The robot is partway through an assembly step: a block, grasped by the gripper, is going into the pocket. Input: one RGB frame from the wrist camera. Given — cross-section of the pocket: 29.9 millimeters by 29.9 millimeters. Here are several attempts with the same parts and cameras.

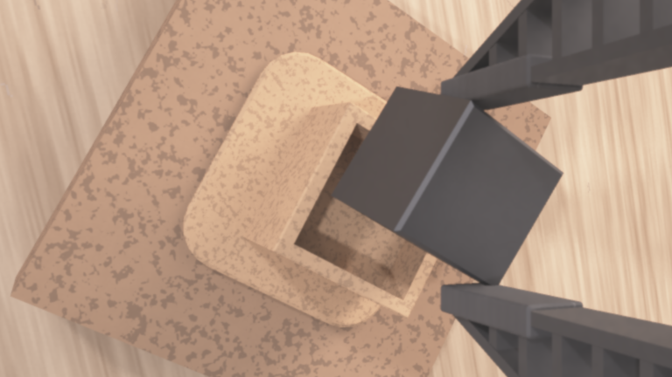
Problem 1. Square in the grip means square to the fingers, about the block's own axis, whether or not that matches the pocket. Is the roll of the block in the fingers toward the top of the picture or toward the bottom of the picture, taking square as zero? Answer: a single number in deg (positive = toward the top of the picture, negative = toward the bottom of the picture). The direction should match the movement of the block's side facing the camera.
28
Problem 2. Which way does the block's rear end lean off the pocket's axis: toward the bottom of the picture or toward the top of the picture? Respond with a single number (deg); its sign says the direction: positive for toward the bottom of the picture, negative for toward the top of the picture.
8
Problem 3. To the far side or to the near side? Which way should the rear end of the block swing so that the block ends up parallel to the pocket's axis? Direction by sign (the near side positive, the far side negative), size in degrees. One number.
4
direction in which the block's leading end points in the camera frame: [-0.46, -0.22, 0.86]

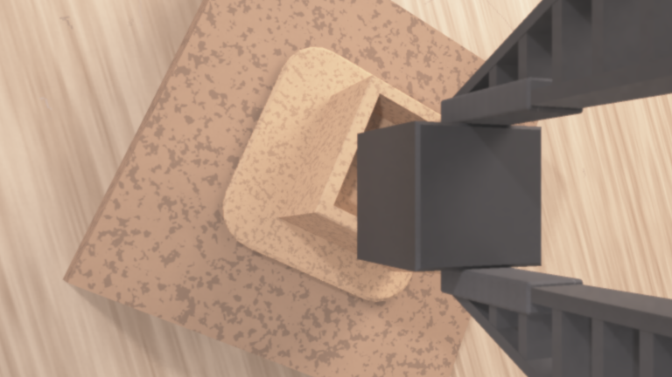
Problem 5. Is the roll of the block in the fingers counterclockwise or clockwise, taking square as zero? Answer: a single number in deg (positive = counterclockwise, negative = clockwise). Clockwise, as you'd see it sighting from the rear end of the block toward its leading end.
0
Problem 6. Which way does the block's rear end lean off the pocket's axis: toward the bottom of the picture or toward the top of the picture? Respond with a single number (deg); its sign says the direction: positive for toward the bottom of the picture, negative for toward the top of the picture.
3
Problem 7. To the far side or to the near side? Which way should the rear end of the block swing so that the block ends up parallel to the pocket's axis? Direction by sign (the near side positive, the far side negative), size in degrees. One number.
-4
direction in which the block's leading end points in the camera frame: [-0.41, 0.00, 0.91]

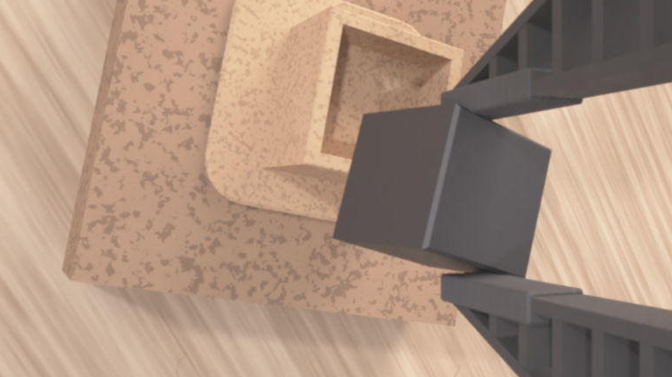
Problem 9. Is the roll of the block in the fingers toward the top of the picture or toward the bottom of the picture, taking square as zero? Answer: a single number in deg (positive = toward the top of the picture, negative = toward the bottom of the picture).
16
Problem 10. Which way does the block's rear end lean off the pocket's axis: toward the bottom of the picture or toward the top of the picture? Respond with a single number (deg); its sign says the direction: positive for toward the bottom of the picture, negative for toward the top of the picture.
2
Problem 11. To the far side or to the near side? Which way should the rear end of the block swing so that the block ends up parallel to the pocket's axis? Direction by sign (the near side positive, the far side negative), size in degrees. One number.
8
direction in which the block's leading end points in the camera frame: [-0.61, -0.02, 0.79]

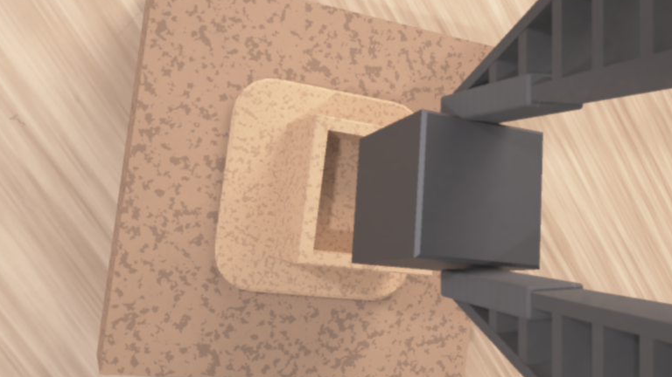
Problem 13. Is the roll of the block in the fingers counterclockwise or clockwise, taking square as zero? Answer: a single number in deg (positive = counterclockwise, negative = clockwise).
-7
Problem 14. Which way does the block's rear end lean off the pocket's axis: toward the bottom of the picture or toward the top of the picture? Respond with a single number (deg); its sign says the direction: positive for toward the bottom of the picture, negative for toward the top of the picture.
-7
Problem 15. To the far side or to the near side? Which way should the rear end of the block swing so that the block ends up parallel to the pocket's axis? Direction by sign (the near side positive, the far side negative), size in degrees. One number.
2
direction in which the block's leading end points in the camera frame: [-0.44, 0.12, 0.89]

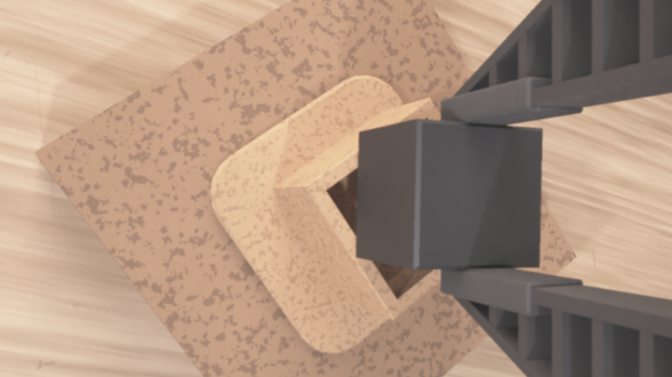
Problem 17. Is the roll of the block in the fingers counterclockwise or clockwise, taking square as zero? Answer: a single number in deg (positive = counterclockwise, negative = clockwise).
-1
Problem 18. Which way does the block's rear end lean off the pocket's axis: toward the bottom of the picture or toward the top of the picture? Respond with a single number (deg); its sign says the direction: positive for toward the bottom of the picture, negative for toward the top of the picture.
0
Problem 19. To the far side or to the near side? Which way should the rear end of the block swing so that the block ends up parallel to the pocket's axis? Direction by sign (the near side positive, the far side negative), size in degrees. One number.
-1
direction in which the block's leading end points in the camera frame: [-0.41, 0.00, 0.91]

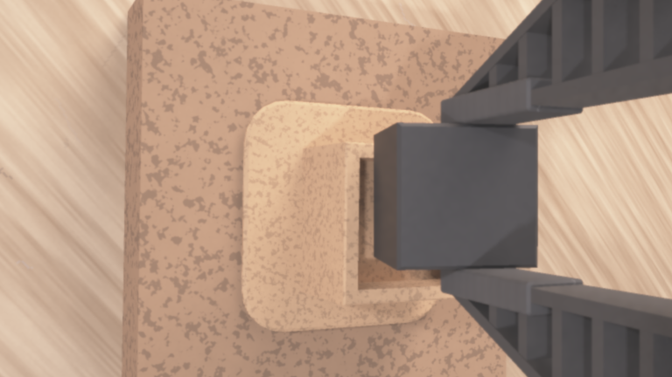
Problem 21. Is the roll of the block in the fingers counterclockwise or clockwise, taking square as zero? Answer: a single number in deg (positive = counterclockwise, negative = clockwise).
0
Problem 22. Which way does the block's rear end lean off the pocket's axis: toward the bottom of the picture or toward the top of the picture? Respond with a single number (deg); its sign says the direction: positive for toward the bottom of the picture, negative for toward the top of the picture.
1
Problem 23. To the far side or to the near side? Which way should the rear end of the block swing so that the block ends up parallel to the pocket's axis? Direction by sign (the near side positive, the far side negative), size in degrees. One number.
-18
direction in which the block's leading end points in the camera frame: [-0.18, 0.00, 0.98]

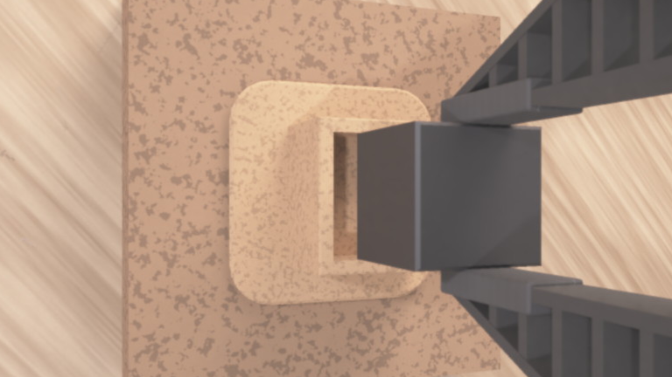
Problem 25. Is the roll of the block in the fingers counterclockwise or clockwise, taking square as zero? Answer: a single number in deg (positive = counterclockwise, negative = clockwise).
0
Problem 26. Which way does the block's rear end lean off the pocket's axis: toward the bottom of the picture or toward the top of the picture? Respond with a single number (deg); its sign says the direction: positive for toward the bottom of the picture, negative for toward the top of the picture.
0
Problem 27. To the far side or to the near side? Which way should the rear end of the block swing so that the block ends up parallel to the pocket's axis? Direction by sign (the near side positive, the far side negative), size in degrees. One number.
0
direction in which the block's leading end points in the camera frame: [-0.41, 0.00, 0.91]
